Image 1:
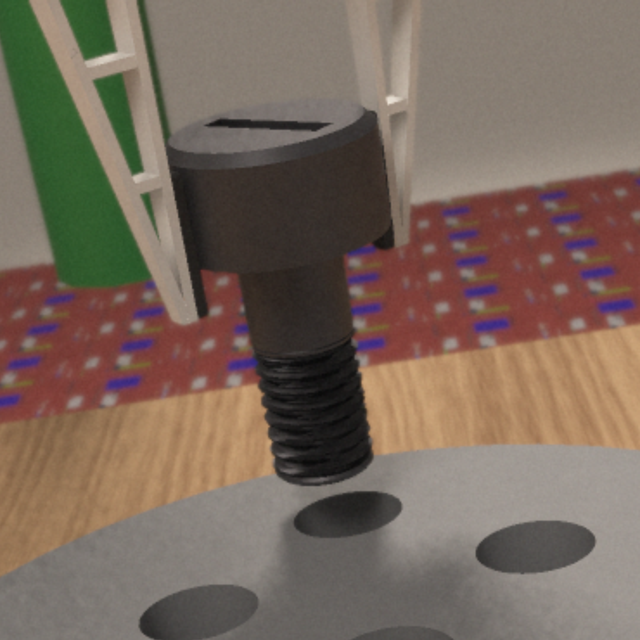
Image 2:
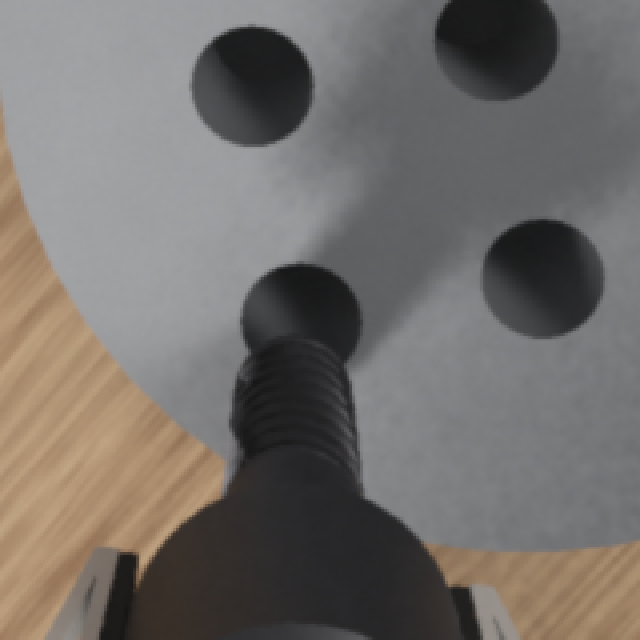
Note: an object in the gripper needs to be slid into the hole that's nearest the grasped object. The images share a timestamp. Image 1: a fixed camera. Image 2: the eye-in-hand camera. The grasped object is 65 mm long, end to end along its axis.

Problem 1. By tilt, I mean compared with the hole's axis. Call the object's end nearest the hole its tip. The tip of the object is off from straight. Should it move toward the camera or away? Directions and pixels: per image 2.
toward
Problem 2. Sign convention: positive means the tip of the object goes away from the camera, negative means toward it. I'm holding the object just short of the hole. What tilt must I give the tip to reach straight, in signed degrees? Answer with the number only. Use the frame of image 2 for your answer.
-3
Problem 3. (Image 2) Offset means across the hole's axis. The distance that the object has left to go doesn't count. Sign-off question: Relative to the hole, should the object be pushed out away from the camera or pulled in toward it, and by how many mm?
In toward the camera, 6.4 mm
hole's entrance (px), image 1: (347, 513)
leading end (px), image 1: (324, 464)
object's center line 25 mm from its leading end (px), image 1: (303, 342)
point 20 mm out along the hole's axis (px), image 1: (330, 416)
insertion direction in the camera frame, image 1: [0.15, 0.88, 0.46]
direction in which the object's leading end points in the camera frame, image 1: [0.14, 0.85, 0.51]
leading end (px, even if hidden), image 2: (292, 391)
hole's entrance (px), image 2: (301, 322)
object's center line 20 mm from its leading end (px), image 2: (292, 482)
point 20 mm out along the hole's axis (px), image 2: (298, 404)
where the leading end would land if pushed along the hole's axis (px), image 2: (294, 357)
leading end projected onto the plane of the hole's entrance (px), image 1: (331, 504)
